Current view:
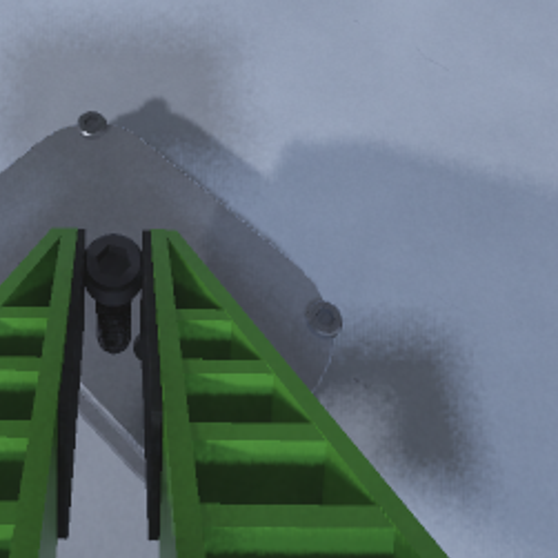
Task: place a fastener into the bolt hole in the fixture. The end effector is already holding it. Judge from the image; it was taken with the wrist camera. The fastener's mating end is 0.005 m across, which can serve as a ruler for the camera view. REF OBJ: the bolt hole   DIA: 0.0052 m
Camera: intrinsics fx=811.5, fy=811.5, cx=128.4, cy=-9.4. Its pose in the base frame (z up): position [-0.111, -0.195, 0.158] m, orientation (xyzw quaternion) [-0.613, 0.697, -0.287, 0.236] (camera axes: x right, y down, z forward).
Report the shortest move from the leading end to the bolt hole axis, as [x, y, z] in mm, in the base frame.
[5.2, -6.7, 0.0]
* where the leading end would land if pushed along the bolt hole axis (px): (112, 384)
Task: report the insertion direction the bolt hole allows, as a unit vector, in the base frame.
[0.00, 0.00, -1.00]
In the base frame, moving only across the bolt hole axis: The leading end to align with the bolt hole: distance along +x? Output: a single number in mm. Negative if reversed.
5.2
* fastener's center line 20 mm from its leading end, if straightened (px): (115, 278)
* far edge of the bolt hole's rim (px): (149, 331)
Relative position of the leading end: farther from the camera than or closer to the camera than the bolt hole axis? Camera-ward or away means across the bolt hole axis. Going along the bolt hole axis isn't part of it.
closer
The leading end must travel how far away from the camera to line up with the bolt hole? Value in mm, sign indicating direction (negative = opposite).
6.5
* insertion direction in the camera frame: [-0.02, 0.69, 0.72]
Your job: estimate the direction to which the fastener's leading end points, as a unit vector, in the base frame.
[-0.01, -0.01, -1.00]
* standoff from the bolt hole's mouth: 20.1 mm
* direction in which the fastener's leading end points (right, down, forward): [-0.01, 0.70, 0.72]
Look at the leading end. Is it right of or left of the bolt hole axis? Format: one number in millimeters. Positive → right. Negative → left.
-5.5
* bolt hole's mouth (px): (148, 346)
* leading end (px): (113, 337)
